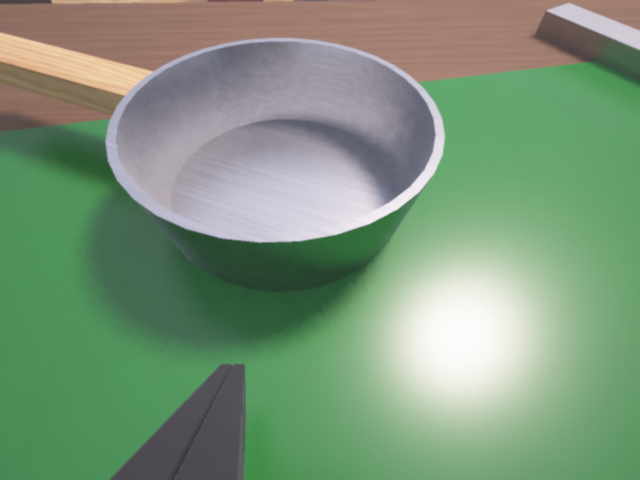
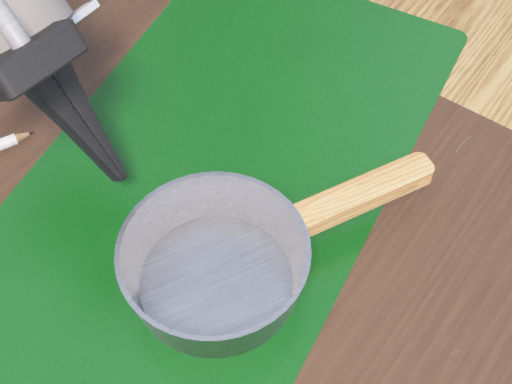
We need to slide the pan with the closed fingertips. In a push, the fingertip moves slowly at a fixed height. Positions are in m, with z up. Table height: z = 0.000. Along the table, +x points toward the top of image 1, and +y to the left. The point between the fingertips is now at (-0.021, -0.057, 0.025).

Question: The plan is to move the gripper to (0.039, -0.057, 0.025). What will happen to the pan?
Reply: It slides along with almost no turn.
